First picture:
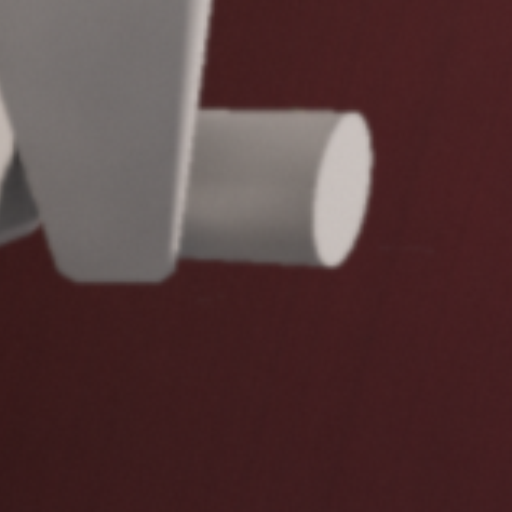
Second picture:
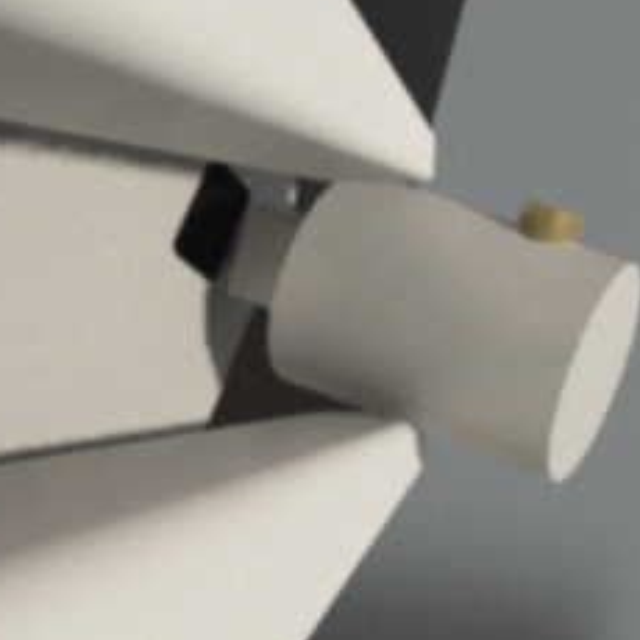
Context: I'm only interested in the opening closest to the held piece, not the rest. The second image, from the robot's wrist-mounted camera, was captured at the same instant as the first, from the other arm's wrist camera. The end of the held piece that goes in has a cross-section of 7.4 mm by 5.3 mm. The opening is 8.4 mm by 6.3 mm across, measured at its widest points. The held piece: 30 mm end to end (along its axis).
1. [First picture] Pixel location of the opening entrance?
(27, 128)

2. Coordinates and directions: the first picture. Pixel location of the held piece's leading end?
(42, 176)

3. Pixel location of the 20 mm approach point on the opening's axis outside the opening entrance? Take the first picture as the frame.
(232, 129)

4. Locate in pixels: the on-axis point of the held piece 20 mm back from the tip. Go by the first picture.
(235, 183)

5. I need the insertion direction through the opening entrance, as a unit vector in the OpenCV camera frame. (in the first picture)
[-0.99, 0.00, 0.14]

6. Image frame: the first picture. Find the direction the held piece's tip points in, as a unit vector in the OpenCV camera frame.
[-0.94, 0.00, 0.35]

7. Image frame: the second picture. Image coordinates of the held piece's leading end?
(259, 250)

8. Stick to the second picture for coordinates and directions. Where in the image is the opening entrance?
(213, 219)

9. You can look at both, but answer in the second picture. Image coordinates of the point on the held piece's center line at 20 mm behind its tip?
(479, 329)

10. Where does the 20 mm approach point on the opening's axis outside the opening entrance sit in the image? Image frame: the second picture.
(463, 252)

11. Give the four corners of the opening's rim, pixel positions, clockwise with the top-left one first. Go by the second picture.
(213, 152), (252, 192), (213, 284), (169, 249)

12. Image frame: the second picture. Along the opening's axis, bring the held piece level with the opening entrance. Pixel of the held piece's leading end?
(241, 248)

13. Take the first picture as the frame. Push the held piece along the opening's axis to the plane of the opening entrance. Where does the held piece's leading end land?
(27, 176)

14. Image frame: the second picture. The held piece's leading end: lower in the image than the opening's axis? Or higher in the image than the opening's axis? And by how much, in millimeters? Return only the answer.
2 mm lower

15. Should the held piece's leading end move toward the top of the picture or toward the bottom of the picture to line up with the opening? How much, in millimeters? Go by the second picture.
2 mm up

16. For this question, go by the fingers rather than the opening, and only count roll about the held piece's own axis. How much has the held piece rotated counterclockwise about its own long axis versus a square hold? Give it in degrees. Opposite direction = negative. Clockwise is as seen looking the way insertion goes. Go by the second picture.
-1

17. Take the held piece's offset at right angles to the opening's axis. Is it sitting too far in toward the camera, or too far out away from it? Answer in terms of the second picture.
Too far out away from it

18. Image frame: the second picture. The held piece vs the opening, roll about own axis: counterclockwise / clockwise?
Counterclockwise

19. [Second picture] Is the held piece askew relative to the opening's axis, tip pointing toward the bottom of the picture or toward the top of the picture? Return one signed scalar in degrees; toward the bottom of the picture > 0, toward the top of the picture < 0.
-11

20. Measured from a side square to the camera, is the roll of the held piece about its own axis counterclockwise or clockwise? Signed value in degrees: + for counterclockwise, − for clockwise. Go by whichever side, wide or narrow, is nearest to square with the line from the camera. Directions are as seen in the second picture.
9

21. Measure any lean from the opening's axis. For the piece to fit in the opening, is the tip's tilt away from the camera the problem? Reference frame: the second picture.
Yes

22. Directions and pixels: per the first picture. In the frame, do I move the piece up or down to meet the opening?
up

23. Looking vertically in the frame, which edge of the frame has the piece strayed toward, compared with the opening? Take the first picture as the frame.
The bottom edge
